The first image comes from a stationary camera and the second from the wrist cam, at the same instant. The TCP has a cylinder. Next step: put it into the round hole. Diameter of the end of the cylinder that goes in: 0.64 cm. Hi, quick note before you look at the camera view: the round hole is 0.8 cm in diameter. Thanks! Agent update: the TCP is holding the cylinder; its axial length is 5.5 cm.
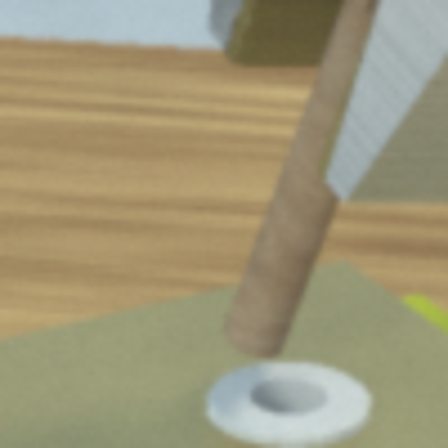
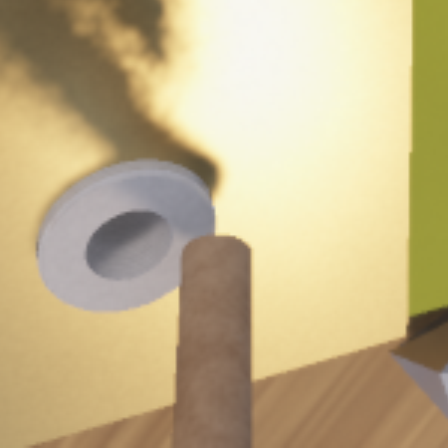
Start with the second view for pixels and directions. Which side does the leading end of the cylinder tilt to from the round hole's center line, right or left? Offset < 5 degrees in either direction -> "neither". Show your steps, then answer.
Leading end at (217, 254)
10 mm back along its center line: (214, 375)
If it were straight, that would be at (243, 355)
The difference has a component of 33.3 px left
At about 12.46 px/mm, that's 33.3 / 12.46 = 2.7 mm
Its rear end leans asin(2.7 / 10) = 16° that way, so its leading end points right
Answer: right
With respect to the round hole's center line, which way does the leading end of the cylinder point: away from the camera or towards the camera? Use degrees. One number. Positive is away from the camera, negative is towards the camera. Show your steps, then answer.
If it were straight, the cylinder would be seen about 50° from end-on
It's seen about 60° from end-on
Its rear end leans 60 - 50 = 10° away from the camera, so its leading end points towards the camera
Answer: -10
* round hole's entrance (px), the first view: (288, 396)
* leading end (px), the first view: (252, 339)
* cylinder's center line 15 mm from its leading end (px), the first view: (296, 222)
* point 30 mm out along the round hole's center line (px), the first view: (290, 126)
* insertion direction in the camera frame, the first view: [0.07, 0.93, 0.36]
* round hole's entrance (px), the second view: (129, 245)
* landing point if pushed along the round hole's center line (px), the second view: (209, 225)
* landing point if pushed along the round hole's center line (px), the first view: (252, 366)
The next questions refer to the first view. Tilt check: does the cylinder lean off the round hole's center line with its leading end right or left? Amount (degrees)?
17 degrees left
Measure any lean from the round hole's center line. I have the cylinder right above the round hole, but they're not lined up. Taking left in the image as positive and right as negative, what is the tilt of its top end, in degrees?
-17°
